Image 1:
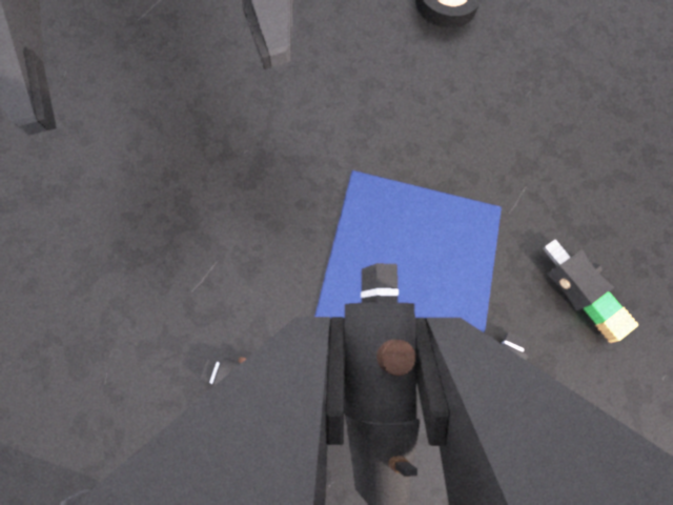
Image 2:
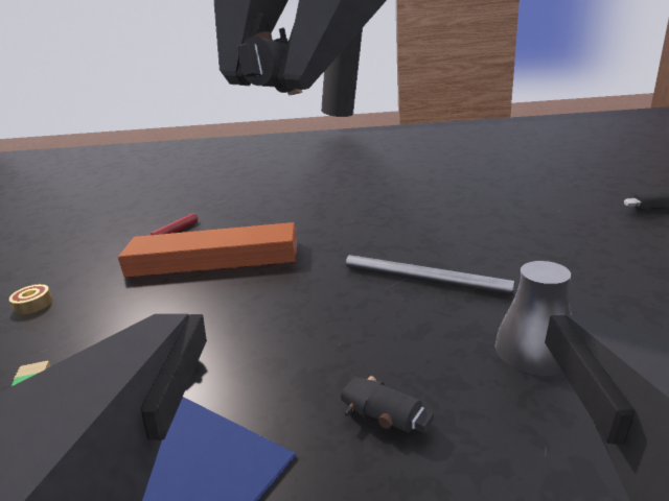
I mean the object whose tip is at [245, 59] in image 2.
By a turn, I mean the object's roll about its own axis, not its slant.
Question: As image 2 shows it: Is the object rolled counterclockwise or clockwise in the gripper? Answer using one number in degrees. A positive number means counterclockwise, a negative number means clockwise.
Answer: 15.4
